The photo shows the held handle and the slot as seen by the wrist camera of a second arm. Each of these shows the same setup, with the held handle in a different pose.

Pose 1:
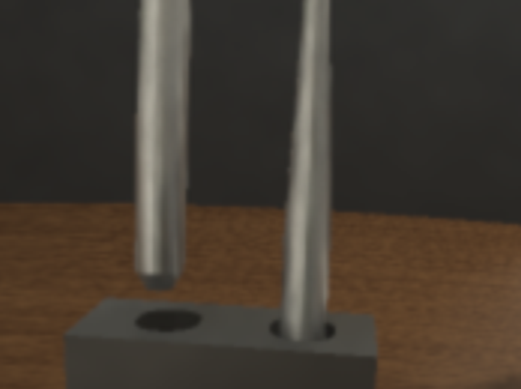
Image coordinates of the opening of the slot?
(168, 319)

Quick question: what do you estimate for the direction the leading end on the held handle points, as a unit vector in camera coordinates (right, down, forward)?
[-0.03, 0.95, 0.32]

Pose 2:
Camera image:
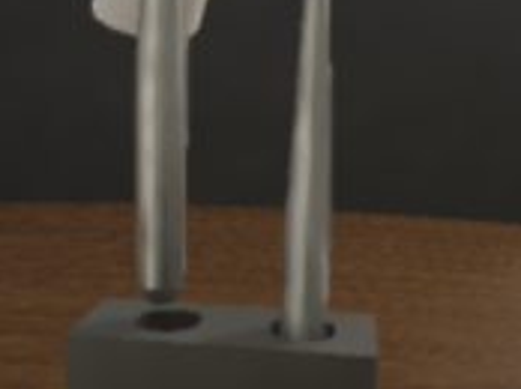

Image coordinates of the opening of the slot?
(168, 319)

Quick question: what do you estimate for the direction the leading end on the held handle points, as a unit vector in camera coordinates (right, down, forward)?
[-0.02, 0.93, 0.36]

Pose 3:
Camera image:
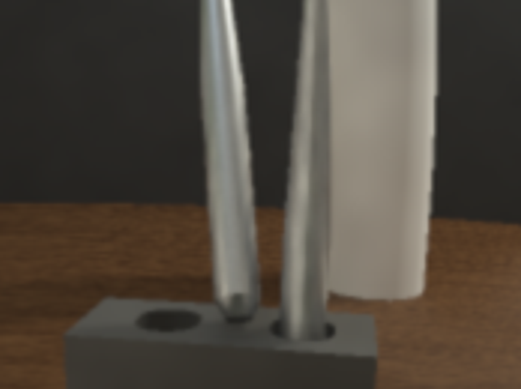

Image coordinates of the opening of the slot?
(168, 319)

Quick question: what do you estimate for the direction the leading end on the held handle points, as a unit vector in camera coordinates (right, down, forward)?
[0.06, 0.99, -0.12]

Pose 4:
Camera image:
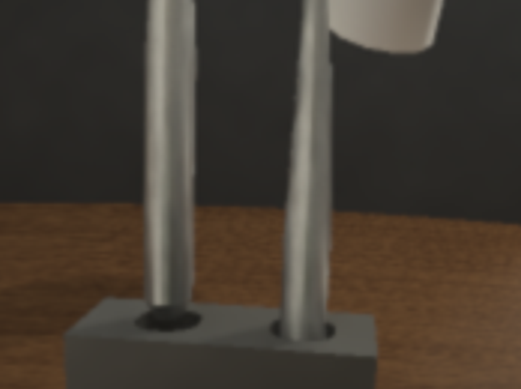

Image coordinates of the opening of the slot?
(168, 319)

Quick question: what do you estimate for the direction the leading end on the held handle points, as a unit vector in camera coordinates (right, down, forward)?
[-0.02, 0.93, 0.36]

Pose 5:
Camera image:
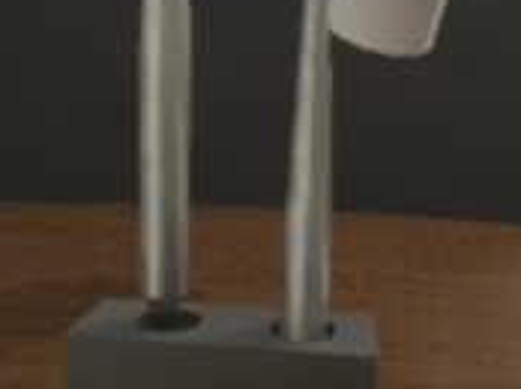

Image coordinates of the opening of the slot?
(168, 319)

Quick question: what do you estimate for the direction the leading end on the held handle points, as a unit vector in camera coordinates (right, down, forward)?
[-0.02, 0.93, 0.36]

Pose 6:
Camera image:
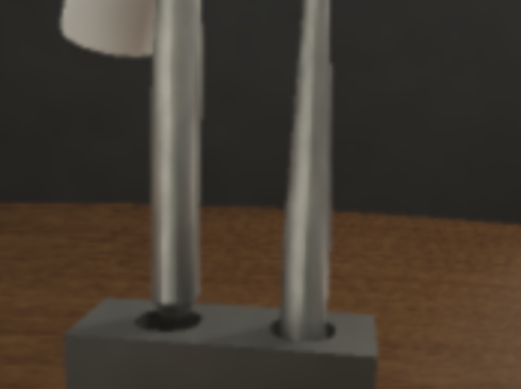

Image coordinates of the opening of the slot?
(168, 319)

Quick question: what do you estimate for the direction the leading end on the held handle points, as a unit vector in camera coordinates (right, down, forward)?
[-0.02, 0.93, 0.36]

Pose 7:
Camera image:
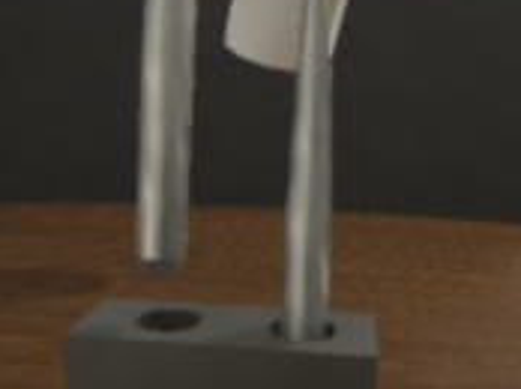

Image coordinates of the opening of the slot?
(168, 319)

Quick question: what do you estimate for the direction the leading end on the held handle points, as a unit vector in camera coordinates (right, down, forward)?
[-0.04, 0.95, 0.30]

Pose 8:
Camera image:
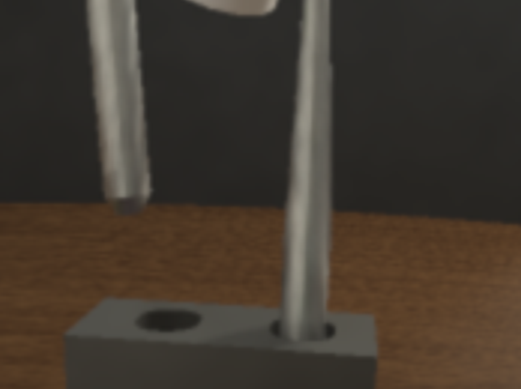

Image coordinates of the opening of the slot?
(168, 319)

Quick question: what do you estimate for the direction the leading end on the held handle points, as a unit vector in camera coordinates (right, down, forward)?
[0.07, 0.93, 0.35]
